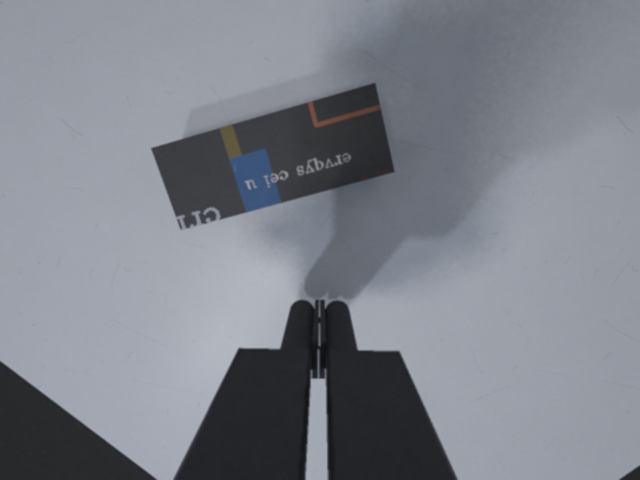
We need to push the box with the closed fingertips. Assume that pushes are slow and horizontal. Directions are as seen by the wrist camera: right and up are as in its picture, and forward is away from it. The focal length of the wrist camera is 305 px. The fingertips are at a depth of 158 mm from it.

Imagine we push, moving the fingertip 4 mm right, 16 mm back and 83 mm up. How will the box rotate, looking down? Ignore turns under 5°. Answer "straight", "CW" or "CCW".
CCW

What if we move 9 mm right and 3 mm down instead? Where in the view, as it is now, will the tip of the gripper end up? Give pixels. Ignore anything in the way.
(336, 320)
